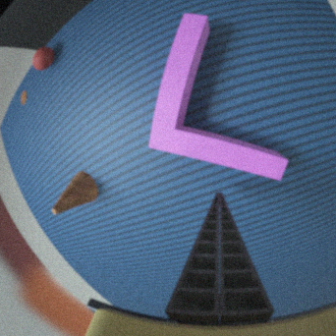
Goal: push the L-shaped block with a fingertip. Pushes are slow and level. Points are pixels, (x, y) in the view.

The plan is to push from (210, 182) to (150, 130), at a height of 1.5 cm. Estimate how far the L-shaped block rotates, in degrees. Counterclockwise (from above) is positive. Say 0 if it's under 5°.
-10
